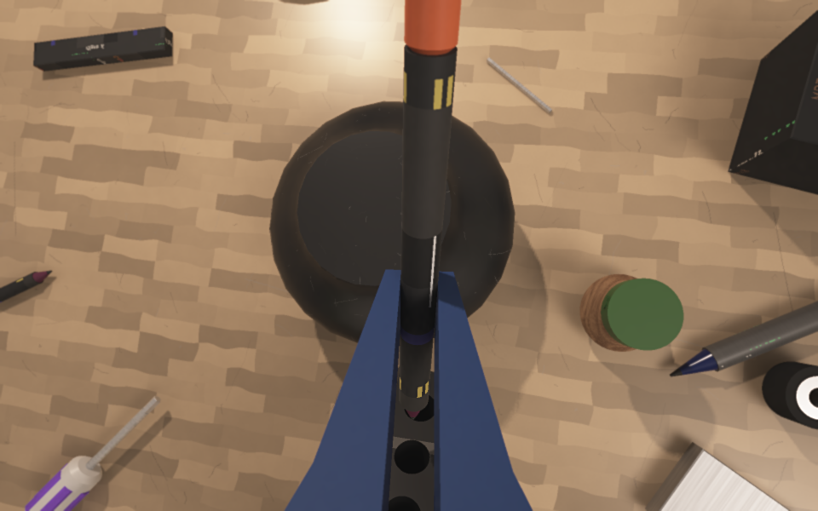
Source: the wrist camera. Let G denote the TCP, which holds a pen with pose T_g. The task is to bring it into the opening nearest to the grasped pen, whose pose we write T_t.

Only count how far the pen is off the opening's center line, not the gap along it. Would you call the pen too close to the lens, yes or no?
No

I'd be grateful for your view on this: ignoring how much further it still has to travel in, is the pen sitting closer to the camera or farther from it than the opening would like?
farther

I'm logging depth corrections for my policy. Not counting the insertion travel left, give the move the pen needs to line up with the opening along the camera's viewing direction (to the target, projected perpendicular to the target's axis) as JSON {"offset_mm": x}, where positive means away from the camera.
{"offset_mm": -4.5}
